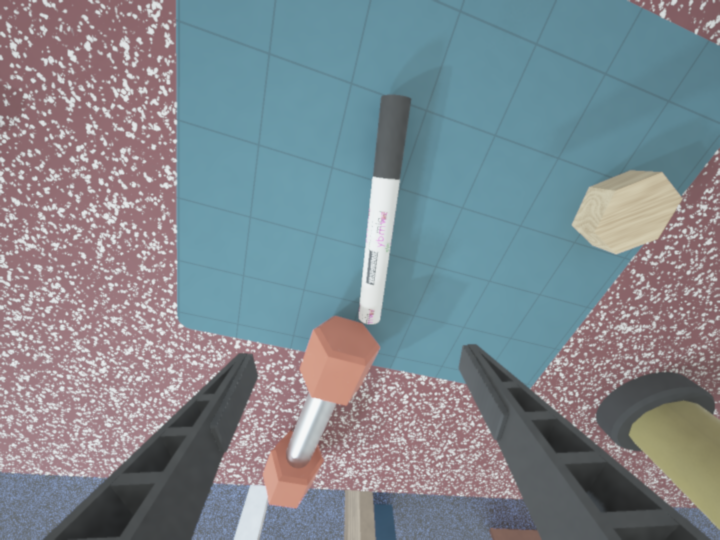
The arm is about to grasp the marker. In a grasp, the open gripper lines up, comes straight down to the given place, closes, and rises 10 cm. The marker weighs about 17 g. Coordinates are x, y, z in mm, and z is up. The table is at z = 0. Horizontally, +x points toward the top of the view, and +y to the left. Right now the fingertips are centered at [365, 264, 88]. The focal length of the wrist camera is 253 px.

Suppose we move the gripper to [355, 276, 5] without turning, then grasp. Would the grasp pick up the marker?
Yes.

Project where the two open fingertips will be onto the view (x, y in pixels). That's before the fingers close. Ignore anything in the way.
[281, 289] and [397, 285]

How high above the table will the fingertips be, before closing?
5 mm

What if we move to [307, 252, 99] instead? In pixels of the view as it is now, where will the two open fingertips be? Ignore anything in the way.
[295, 476] and [474, 468]

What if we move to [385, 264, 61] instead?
[268, 289] and [444, 283]

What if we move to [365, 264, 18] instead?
[292, 284] and [419, 280]

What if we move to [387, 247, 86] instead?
[294, 316] and [511, 308]

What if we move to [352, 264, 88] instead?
[261, 387] and [455, 379]

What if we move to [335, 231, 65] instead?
[341, 373] and [493, 367]

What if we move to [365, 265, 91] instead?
[253, 370] and [462, 362]
